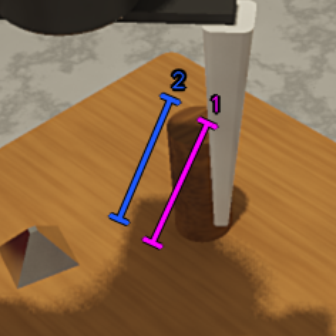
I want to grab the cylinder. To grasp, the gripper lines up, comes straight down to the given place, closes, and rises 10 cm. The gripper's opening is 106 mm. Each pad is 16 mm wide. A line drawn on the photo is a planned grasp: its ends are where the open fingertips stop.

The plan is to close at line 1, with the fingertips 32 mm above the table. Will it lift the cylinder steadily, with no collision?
Yes.
